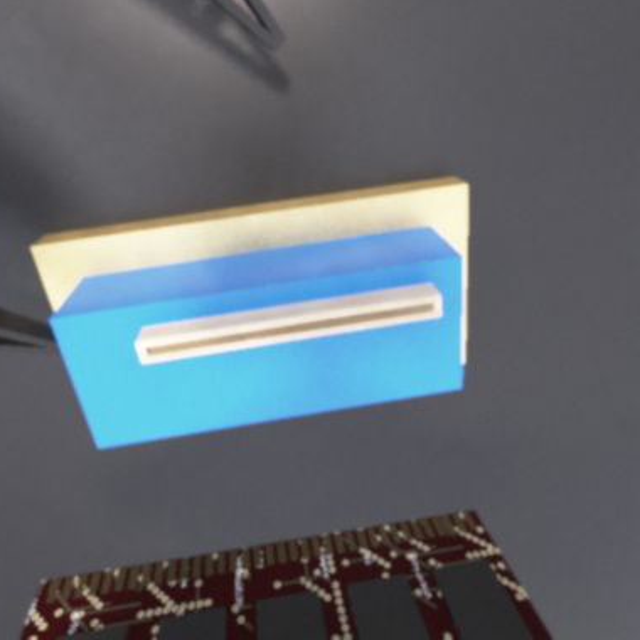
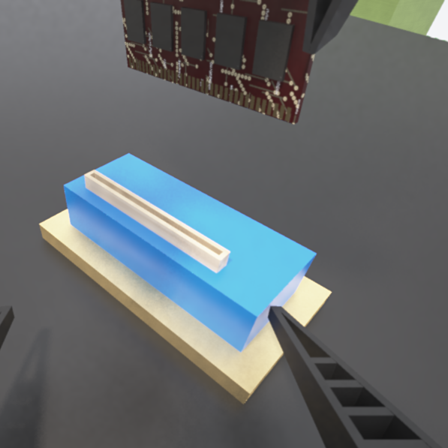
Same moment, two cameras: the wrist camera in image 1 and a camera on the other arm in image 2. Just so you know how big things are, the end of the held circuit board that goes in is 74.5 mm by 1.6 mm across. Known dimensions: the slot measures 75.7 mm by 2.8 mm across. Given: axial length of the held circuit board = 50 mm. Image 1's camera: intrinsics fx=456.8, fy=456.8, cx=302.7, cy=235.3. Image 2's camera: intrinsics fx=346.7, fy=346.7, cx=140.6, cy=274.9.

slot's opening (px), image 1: [292, 329]
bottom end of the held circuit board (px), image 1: [273, 545]
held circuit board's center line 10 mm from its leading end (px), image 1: [279, 605]
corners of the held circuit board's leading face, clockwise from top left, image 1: [52, 578], [466, 510], [465, 517], [54, 585]
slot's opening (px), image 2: [149, 209]
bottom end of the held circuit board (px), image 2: [197, 90]
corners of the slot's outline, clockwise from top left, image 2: [90, 175], [94, 173], [222, 251], [218, 254]
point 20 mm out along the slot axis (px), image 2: [150, 167]
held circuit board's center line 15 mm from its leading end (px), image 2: [199, 37]
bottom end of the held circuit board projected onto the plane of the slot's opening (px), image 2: [182, 205]
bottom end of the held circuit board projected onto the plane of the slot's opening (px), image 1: [266, 372]

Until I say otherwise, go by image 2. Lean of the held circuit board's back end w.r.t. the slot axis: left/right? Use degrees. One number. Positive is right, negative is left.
-6

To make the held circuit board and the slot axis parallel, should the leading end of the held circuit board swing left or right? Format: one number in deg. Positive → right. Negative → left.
-6

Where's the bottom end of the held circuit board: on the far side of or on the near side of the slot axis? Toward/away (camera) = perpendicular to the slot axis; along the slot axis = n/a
far side

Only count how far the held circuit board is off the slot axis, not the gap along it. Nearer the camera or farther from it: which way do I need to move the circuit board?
Nearer the camera.

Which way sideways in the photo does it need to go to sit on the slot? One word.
left

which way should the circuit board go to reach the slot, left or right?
left

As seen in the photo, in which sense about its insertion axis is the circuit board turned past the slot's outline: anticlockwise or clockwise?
clockwise

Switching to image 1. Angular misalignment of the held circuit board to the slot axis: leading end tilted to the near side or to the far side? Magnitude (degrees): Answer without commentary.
5° to the far side

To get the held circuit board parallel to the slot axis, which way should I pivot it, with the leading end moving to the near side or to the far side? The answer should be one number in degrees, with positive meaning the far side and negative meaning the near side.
-5
